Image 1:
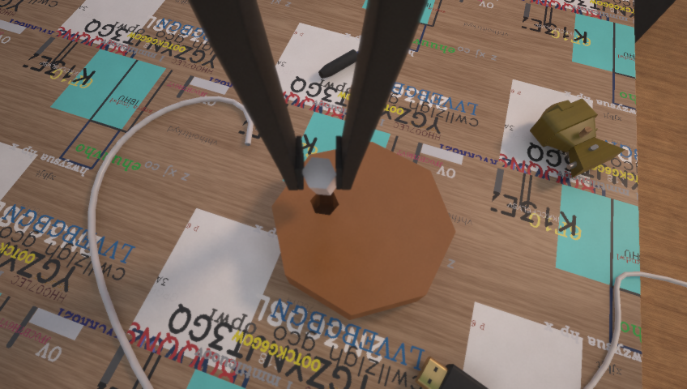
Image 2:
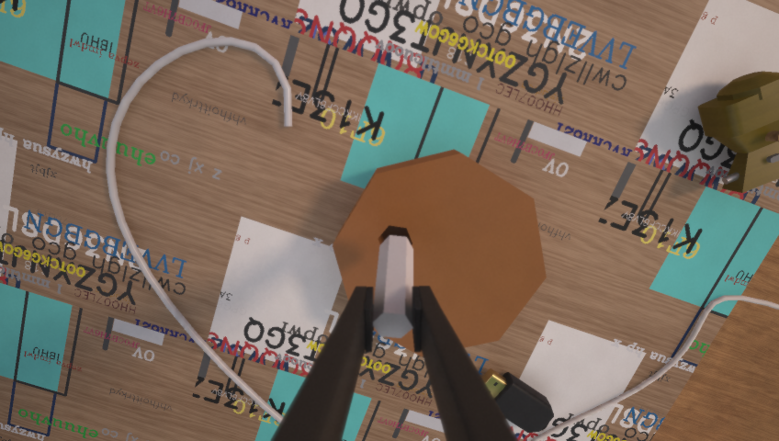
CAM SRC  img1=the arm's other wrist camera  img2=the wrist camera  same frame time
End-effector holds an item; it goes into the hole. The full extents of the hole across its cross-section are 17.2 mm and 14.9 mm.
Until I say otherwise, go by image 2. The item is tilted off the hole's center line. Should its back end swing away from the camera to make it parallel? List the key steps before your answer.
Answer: Tip at (396, 247)
30 mm back along its center line: (393, 297)
If it were straight, that would be at (397, 272)
The difference has a component of 27.2 px away from the camera
At about 2.48 px/mm, that's 27.2 / 2.48 = 11.0 mm
Its back end leans asin(11.0 / 30) = 22° that way, so its tip points toward the camera
=> No
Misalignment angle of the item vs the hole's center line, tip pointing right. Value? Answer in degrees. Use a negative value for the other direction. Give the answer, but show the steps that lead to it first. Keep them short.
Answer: Tip at (396, 247)
30 mm back along its center line: (393, 297)
If it were straight, that would be at (397, 272)
The difference has a component of 4.4 px left
At about 2.67 px/mm, that's 4.4 / 2.67 = 1.6 mm
Its back end leans asin(1.6 / 30) = 3° that way, so its tip points right
=> 3
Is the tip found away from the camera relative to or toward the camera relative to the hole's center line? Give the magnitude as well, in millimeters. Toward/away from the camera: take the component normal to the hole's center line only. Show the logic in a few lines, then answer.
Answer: Image 2: tip at (396, 247), hole at (395, 241)
Image 1: tip at (324, 182), hole at (324, 202)
Let g be the gap along the axis, d the offset away from image 2's camera, and s the offset to the right in image 2
s ≈ 0.5 mm
In image 2 it looks 2.7 mm out along the axis: 0.3 g + 0.96 d = 2.7
In image 1 it looks 10.6 mm out along the axis: 0.41 g - 0.91 d = 10.6
Solving: g = 19.0 mm, d = -3.1 mm
=> Toward, 3.1 mm
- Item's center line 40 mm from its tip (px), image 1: (319, 173)
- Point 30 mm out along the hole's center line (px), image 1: (323, 178)
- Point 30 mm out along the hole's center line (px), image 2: (395, 262)
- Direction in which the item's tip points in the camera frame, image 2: [0.05, -0.59, 0.81]
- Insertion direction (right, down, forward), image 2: [0.01, -0.25, 0.97]
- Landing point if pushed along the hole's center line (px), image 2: (396, 235)
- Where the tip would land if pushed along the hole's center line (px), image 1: (325, 197)
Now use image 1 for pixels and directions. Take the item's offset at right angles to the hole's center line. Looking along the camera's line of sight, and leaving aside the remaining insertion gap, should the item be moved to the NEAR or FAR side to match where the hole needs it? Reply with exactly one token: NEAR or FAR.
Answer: NEAR
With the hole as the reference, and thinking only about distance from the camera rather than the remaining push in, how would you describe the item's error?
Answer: Further from the camera than the target
